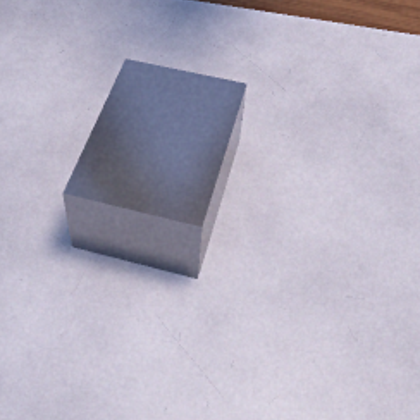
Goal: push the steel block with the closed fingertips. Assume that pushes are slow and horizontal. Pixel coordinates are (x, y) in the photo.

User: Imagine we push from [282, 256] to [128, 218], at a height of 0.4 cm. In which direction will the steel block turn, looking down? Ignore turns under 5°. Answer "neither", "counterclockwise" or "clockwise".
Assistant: clockwise
